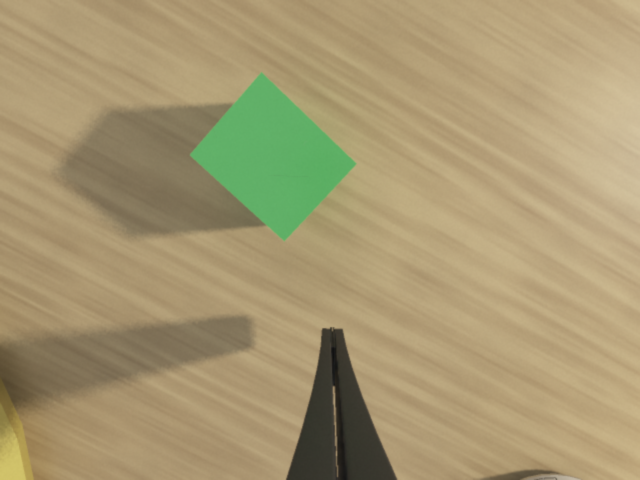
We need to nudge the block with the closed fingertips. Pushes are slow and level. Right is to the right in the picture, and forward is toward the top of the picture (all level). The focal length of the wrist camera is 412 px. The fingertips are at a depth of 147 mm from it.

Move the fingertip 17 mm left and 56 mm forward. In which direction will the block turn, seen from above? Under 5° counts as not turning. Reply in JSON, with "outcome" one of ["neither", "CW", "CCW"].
{"outcome": "CW"}

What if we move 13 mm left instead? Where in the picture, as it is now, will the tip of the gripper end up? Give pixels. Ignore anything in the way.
(295, 344)

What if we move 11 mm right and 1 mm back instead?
(362, 348)
